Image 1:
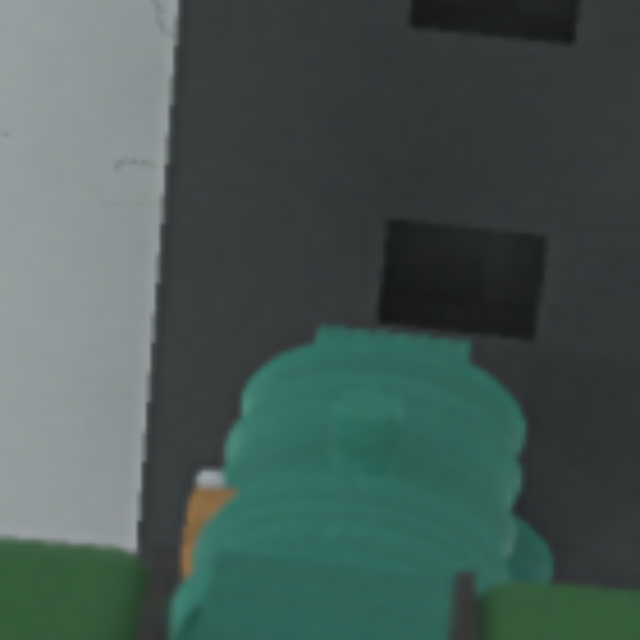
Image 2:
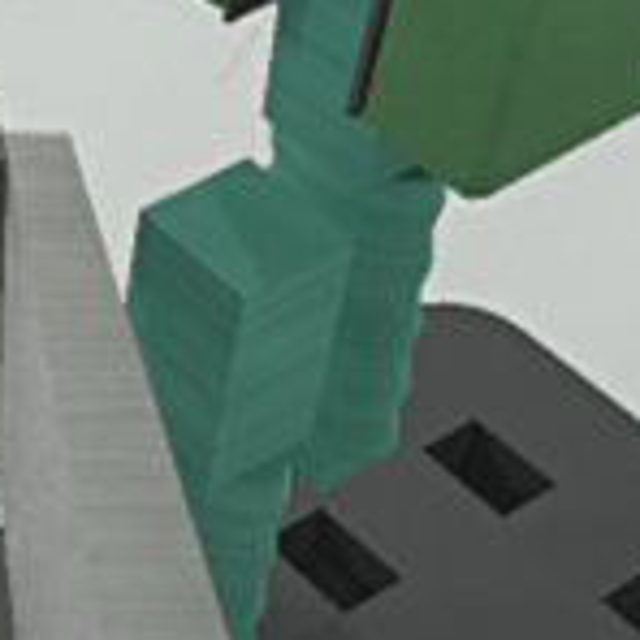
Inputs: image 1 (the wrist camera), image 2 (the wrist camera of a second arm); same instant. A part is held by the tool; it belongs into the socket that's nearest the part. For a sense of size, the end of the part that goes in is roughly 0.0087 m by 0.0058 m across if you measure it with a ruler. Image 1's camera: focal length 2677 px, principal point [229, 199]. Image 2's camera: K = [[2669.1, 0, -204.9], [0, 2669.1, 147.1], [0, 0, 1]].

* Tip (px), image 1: [391, 376]
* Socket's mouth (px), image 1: [462, 280]
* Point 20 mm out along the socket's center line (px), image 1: [455, 412]
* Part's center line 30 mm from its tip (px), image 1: [338, 624]
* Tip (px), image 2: [305, 452]
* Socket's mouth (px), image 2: [332, 559]
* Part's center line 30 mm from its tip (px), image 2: [355, 170]
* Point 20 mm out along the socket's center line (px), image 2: [372, 394]
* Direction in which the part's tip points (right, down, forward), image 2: [-0.01, 0.78, 0.62]
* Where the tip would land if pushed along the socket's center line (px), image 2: [285, 543]
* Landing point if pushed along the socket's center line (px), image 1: [399, 304]

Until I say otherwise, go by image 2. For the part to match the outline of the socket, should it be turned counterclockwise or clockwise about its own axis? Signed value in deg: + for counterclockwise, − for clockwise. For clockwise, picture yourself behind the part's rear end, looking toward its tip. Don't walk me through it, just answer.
-1

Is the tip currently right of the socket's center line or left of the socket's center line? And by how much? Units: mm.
Left, 4.2 mm

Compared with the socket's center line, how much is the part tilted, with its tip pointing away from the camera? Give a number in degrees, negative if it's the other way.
-1
